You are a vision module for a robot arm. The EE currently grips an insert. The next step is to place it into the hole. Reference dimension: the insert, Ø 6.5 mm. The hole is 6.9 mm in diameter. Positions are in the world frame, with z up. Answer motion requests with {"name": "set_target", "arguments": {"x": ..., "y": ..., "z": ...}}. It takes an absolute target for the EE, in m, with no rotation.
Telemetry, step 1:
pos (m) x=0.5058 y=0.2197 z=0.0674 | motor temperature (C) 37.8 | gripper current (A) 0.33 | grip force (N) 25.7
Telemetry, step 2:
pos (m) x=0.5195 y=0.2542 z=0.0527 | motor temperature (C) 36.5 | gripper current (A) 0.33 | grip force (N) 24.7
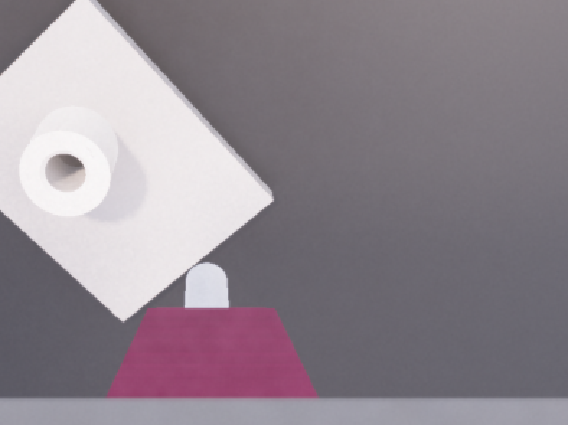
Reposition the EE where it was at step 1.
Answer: {"name": "set_target", "arguments": {"x": 0.5058, "y": 0.2197, "z": 0.0674}}
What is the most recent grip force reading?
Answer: 24.7 N
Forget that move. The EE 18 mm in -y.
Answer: {"name": "set_target", "arguments": {"x": 0.5195, "y": 0.2362, "z": 0.0527}}
